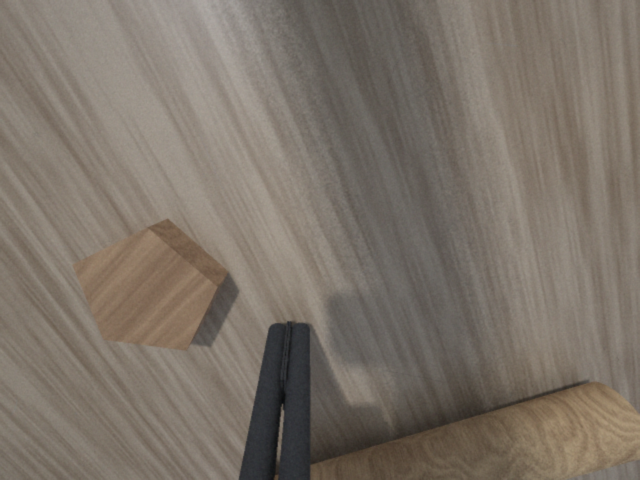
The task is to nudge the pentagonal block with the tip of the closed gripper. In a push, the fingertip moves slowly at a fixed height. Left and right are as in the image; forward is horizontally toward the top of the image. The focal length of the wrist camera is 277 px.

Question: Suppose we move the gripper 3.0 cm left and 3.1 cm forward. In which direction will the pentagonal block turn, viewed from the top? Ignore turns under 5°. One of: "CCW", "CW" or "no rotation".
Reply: CCW
